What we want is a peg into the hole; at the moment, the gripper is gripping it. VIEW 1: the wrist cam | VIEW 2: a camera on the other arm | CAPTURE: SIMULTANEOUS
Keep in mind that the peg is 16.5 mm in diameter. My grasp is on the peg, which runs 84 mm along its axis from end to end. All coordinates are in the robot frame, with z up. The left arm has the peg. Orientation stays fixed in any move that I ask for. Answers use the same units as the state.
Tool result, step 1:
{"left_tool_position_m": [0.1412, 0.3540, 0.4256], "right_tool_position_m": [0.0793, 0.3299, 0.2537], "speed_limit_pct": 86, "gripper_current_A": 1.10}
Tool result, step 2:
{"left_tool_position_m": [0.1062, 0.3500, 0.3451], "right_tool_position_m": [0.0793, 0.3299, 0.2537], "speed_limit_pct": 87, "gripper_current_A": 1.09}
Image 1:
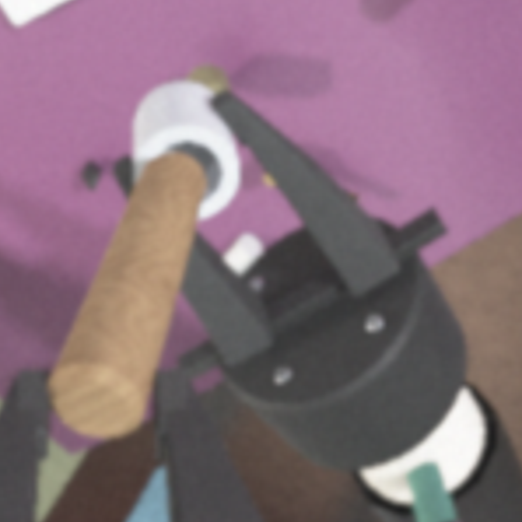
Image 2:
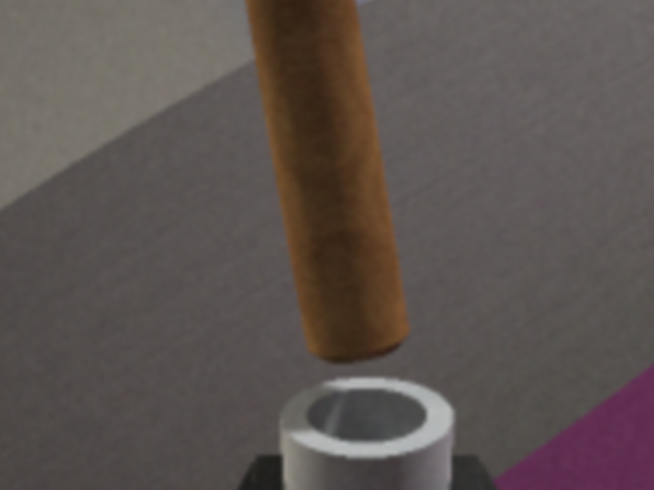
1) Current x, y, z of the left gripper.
[0.1062, 0.3500, 0.3451]

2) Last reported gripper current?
1.09 A
